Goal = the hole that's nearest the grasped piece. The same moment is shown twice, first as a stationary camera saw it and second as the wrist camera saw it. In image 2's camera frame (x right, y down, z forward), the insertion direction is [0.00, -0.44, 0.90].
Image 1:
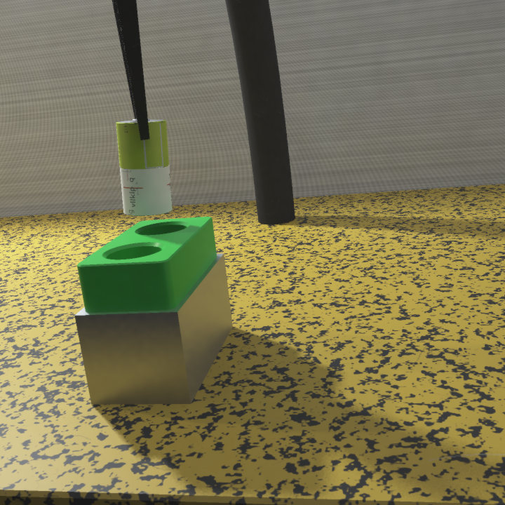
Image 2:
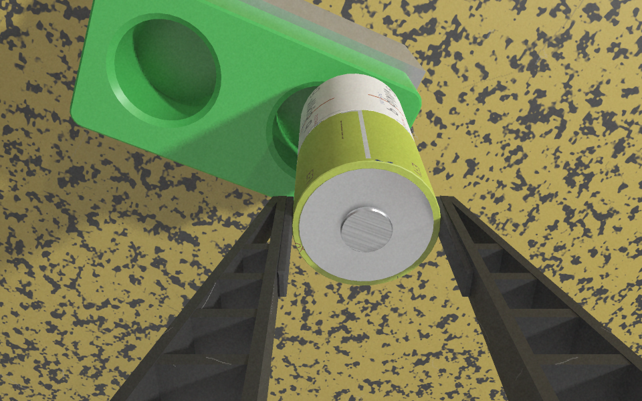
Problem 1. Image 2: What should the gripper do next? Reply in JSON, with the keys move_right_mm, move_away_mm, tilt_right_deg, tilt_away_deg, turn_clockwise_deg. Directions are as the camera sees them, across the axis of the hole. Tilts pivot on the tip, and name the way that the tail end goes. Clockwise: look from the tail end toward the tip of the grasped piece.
{"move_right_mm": -10.8, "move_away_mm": 6.7, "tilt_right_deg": 0, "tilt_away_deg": -4, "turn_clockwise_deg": 0}
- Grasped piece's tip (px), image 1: (148, 211)
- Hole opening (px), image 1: (162, 227)
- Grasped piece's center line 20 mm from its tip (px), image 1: (145, 182)
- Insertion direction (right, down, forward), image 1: [0.10, 0.96, 0.26]
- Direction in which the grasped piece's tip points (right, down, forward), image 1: [0.03, 0.97, 0.25]
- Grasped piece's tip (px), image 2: (351, 123)
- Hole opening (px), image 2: (320, 135)
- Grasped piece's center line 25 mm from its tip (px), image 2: (356, 157)
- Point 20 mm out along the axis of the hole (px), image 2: (320, 156)
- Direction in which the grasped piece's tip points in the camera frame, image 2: [0.00, -0.50, 0.86]
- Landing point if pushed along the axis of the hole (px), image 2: (350, 114)
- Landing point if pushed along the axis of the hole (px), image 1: (150, 226)
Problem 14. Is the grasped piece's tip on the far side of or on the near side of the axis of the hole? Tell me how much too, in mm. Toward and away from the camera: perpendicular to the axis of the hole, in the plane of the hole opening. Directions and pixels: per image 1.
10 mm to the far side
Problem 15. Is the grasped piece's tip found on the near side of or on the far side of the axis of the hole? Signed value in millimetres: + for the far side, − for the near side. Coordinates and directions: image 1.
10
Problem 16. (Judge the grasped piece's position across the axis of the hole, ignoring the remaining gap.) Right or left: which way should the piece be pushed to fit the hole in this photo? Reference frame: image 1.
It should be pushed to the right.
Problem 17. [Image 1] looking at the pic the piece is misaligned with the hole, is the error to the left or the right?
to the left
